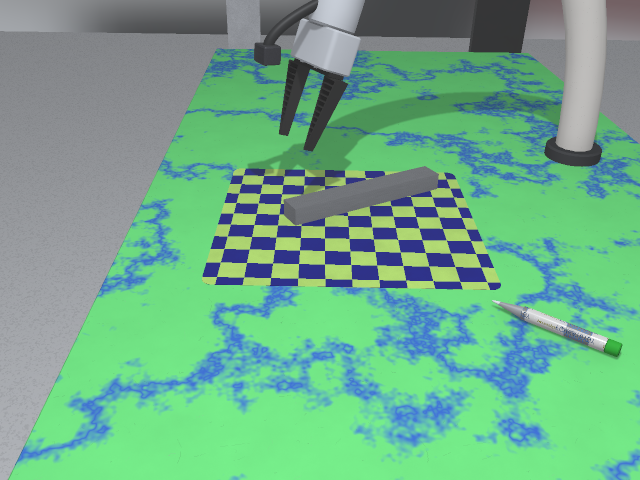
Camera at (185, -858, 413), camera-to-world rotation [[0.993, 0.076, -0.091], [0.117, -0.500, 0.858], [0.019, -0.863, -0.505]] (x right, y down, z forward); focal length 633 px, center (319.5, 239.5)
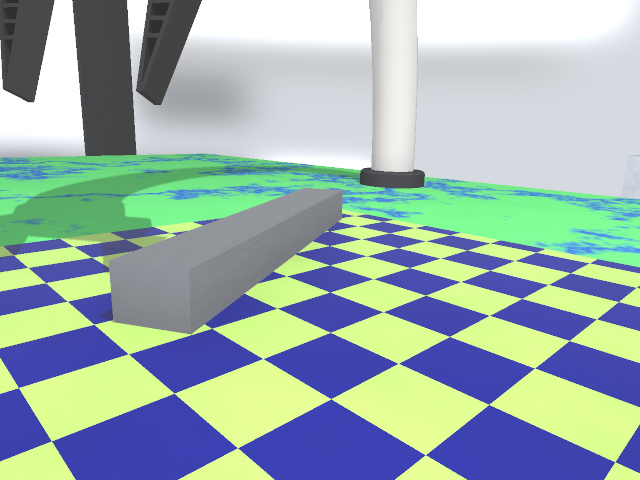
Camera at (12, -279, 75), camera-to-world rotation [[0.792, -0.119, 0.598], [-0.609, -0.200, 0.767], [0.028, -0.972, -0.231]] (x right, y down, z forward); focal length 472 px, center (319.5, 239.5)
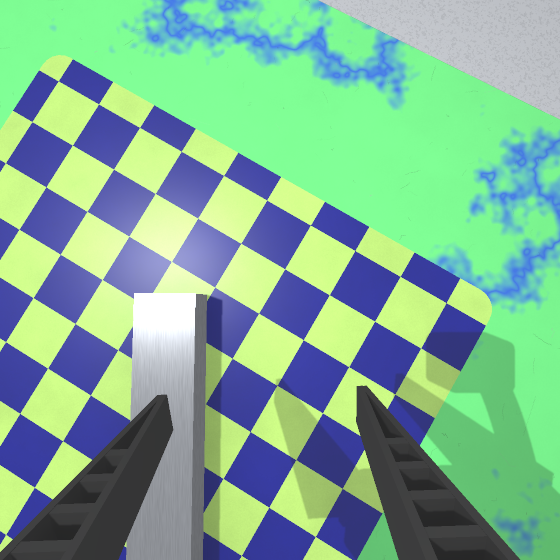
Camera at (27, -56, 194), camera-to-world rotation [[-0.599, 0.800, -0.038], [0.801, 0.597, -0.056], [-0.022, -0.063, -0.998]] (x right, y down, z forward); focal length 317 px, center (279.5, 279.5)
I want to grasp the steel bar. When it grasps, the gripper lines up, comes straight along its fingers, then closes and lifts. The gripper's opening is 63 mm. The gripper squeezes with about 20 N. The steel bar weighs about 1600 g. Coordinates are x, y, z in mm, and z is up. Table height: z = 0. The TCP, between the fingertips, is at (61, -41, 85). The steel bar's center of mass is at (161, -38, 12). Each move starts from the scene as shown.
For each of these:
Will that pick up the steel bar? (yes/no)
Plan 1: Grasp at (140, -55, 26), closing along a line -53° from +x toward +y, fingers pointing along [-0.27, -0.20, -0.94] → no
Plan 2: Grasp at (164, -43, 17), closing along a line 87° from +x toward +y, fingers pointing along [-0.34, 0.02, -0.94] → no
